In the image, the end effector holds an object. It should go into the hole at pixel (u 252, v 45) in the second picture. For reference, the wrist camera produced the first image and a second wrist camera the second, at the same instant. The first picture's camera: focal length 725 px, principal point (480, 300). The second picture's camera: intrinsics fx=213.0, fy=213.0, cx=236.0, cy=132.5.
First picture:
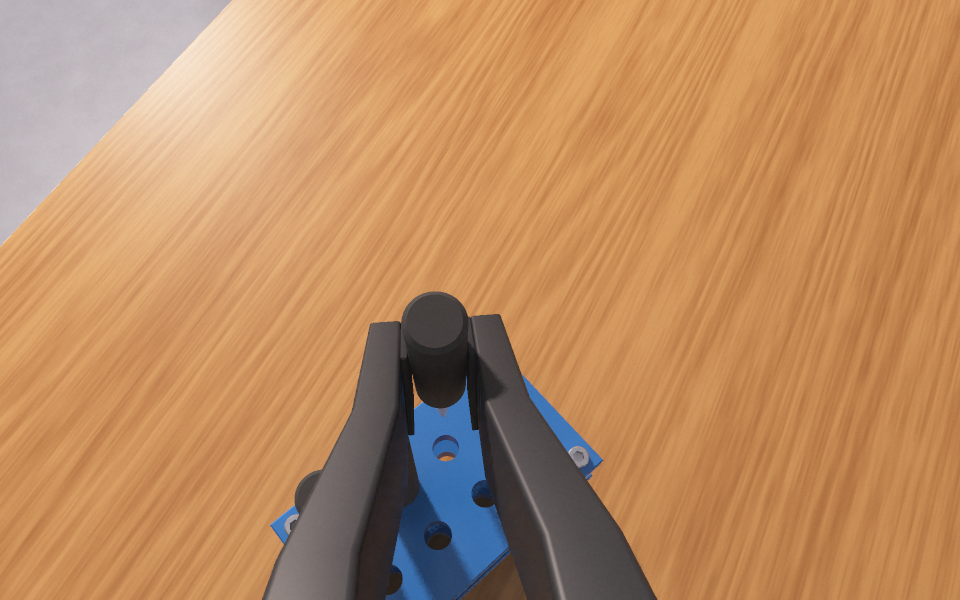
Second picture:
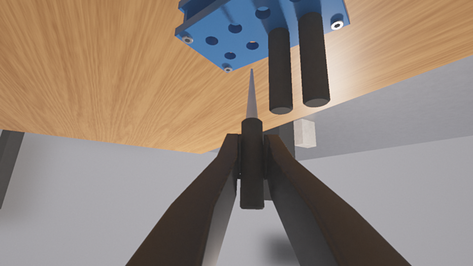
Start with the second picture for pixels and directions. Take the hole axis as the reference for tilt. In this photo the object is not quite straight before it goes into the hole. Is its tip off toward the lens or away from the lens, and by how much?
Away from the lens, 6°

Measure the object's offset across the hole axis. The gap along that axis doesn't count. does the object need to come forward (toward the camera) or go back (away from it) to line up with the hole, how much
forward, 6 mm

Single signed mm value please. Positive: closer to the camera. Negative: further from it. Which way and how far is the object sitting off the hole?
-6
